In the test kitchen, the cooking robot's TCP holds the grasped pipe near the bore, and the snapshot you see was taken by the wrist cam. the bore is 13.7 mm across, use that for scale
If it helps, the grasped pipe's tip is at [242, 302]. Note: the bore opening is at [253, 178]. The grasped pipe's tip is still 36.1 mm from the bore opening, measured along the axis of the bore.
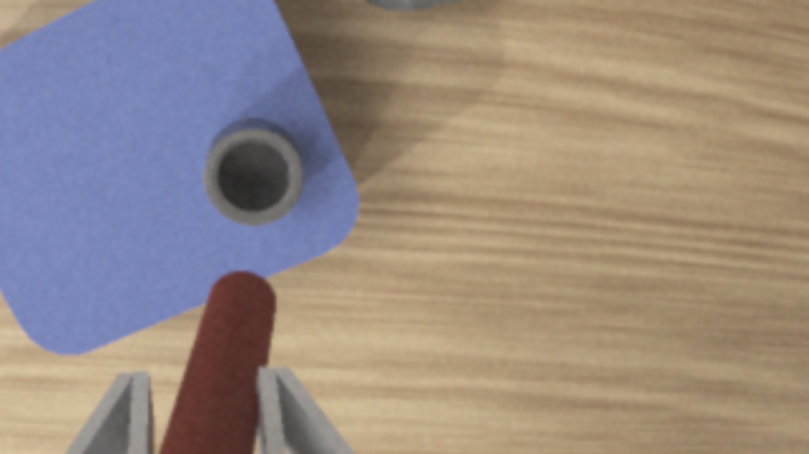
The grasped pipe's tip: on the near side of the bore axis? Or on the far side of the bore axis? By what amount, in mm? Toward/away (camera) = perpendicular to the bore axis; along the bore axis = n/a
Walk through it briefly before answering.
Tip at [242, 302], bore at [253, 178]
Gap along the axis ≈ 36.1 mm
Pushed straight in, it lands at [243, 230]
Its miss has a component of 51.7 px to the far side
Scale that way ≈ 5.09 px/mm
Offset = 51.7 / 5.09 = 10.2 mm
Answer: 10.2 mm to the far side

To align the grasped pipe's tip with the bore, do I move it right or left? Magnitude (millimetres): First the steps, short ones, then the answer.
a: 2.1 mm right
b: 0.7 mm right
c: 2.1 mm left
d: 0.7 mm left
Tip at [242, 302], bore at [253, 178]
Gap along the axis ≈ 36.1 mm
Pushed straight in, it lands at [243, 230]
Its miss has a component of 11.1 px left
Scale that way ≈ 5.32 px/mm
Offset = 11.1 / 5.32 = 2.1 mm
Answer: a

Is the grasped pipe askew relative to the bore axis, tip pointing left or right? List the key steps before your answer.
Tip at [242, 302]
30 mm back along its center line: [218, 405]
If it were straight, that would be at [241, 395]
The difference has a component of 23.0 px left
At about 8.15 px/mm, that's 23.0 / 8.15 = 2.8 mm
Its back end leans asin(2.8 / 30) = 5° that way, so its tip points right
Answer: right

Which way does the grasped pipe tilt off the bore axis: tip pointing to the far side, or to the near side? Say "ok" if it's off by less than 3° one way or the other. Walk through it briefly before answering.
If it were straight, the grasped pipe would be seen about 22° from end-on
It's seen about 26° from end-on
Its back end leans 26 - 22 = 4° to the far side, so its tip points to the near side
Answer: near side

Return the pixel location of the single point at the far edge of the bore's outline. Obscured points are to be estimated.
[254, 213]
